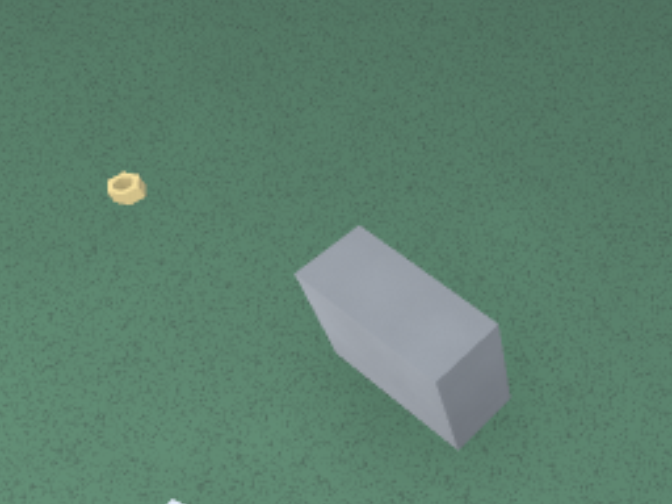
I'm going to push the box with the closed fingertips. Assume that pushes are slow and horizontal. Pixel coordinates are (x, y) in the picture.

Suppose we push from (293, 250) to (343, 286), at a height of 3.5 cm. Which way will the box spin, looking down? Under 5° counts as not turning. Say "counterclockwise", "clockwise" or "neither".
neither
